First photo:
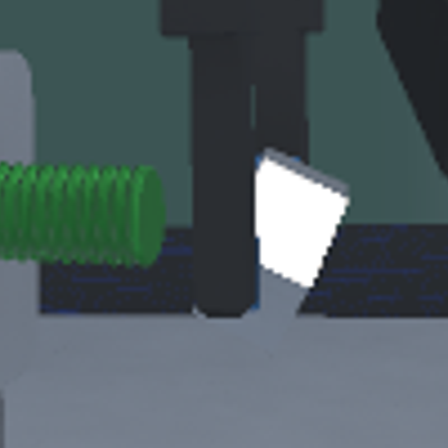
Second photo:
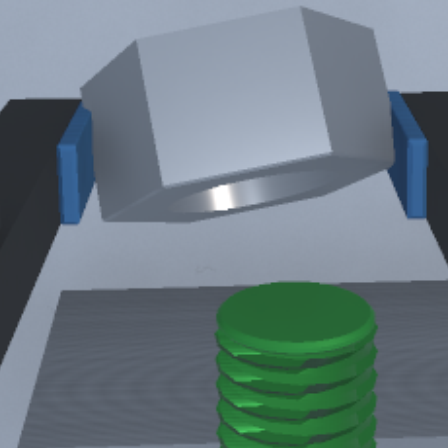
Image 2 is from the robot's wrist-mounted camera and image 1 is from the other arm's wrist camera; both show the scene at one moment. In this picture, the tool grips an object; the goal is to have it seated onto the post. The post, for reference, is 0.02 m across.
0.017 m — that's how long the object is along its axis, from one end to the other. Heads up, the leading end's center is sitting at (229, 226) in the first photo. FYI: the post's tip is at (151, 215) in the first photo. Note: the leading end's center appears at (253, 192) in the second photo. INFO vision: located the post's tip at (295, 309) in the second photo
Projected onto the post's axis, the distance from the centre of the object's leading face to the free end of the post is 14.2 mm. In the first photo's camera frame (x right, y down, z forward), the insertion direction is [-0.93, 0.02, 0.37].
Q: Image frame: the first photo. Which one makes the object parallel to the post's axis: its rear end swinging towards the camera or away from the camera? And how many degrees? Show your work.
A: If it were straight, the object would be seen about 76° from end-on
It's seen about 91° from end-on
Its rear end leans 91 - 76 = 15° away from the camera, so its leading end points towards the camera
So: Towards, 15°

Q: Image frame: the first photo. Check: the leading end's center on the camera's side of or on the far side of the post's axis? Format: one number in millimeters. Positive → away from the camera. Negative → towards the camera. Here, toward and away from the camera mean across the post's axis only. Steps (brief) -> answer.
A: The first photo: leading end at (229, 226), post at (151, 215)
The second photo: leading end at (253, 192), post at (295, 309)
Let g be the gap along the axis, d the offset away from the first photo's camera, and s the offset downward in the first photo
s ≈ 1.6 mm
In the first photo it looks 15.1 mm out along the axis: 0.96 g + 0.29 d = 15.1
In the second photo it looks -5.0 mm across the axis (right is positive): -1.0 d + 0.09 s = -5.0
Solving: g = 14.2 mm, d = 5.1 mm
So: 5.1

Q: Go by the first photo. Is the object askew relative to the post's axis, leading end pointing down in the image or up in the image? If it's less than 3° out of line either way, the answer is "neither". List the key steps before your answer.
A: Leading end at (229, 226)
10 mm back along its center line: (277, 250)
If it were straight, that would be at (281, 228)
The difference has a component of 21.8 px down in the image
At about 5.29 px/mm, that's 21.8 / 5.29 = 4.1 mm
Its rear end leans asin(4.1 / 10) = 24° that way, so its leading end points up in the image
So: Up
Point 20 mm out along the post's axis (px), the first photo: (253, 219)
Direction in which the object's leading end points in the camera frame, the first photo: [-0.89, -0.42, 0.17]
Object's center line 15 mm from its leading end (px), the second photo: (229, 74)
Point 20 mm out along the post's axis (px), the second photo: (294, 150)
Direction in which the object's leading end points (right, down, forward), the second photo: [0.19, 0.95, -0.24]
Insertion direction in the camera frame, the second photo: [0.02, 0.98, 0.22]
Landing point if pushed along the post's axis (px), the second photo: (254, 303)
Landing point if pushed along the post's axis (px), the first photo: (159, 224)

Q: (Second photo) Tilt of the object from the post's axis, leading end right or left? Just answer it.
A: Right

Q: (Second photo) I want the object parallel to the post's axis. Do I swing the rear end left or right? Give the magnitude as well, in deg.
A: Right, 11°
